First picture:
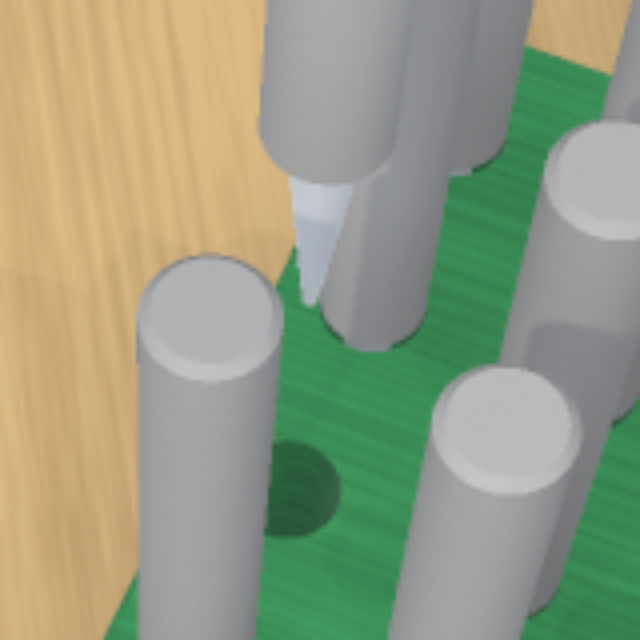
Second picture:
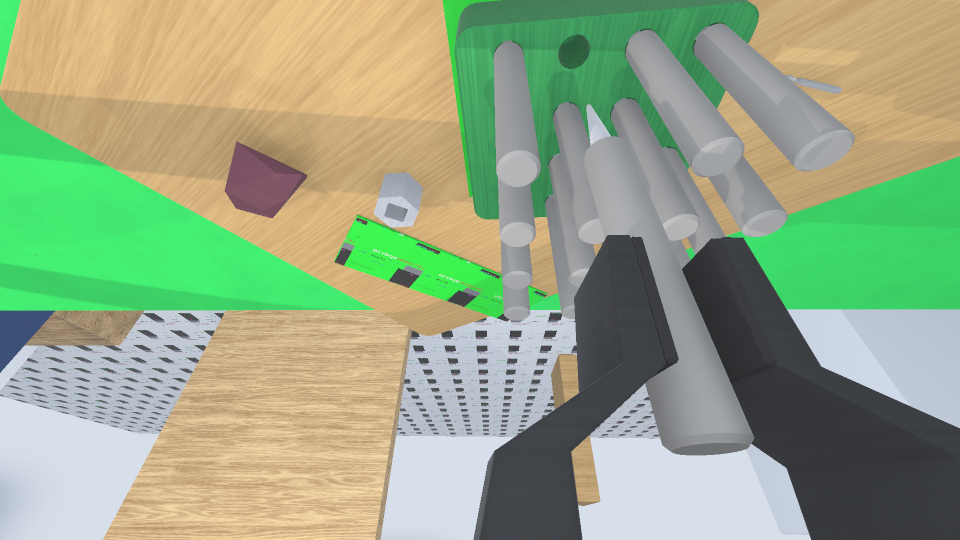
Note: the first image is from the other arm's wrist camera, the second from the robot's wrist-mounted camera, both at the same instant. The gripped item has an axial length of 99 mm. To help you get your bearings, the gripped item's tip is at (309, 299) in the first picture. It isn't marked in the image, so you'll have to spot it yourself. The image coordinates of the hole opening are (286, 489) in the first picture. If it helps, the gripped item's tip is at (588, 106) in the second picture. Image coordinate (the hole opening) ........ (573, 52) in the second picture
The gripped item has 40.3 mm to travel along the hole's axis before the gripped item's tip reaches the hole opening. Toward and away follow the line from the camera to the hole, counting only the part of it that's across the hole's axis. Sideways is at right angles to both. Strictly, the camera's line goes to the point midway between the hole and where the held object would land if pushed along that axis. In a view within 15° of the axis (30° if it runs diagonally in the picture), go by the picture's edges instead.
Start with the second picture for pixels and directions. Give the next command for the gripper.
It's lined up and straight, so slide it straight in.
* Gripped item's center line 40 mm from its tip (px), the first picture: (338, 29)
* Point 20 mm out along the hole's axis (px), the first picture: (295, 395)
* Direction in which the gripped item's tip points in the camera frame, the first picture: [0.00, 0.35, 0.94]
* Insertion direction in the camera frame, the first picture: [0.00, 0.36, 0.93]
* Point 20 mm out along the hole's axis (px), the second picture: (582, 75)
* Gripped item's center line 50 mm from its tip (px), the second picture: (626, 214)
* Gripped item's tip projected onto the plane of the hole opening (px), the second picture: (570, 54)
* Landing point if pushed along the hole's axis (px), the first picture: (288, 501)
